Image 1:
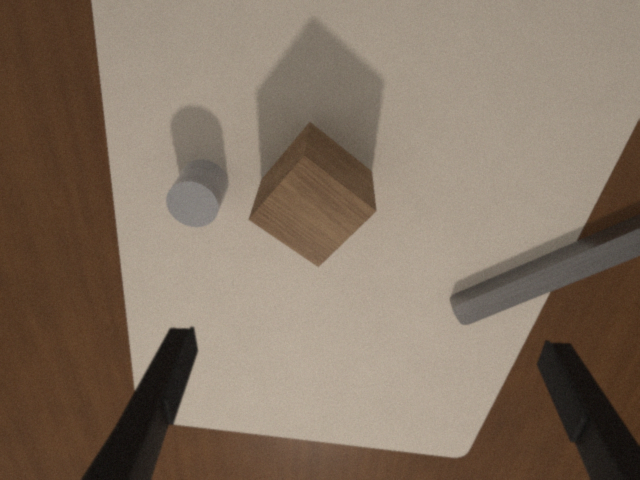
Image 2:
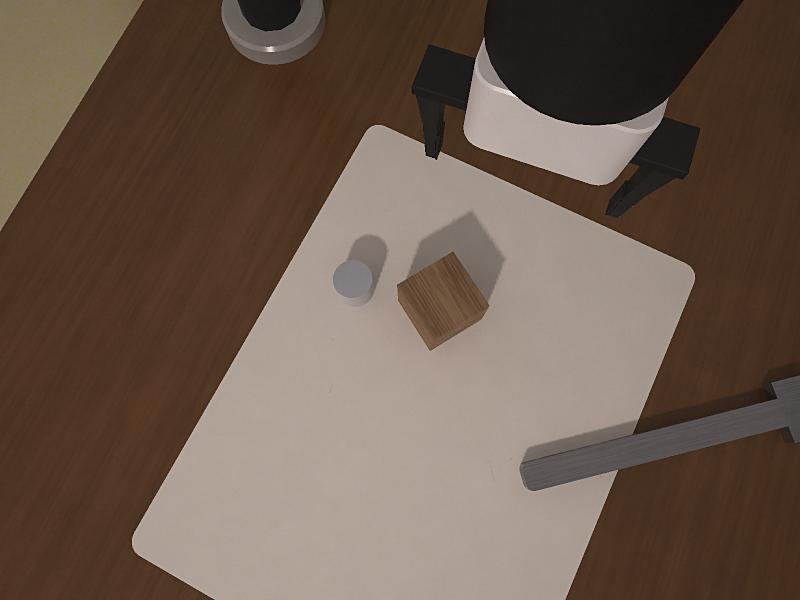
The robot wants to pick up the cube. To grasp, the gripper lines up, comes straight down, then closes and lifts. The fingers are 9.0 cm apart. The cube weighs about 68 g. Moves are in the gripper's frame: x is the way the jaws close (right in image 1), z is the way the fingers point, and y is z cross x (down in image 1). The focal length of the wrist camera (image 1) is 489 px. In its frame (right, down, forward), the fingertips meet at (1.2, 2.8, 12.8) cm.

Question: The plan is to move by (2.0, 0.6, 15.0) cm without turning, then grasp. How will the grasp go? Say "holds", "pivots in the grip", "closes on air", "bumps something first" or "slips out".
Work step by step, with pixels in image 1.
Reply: Open fingertips: (306, 143) and (478, 148)
Their height above the table: 2.9 cm
Way in: a finger hits the cube at (303, 166).
Answer: bumps something first
